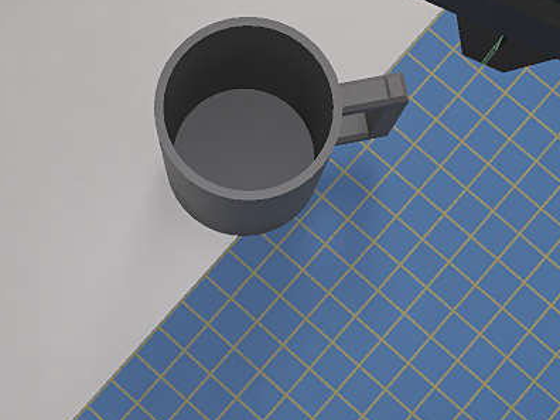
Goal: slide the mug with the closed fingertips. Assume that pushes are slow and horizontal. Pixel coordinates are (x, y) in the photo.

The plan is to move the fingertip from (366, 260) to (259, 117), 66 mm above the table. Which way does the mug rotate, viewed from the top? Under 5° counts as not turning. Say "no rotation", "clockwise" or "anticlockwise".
no rotation
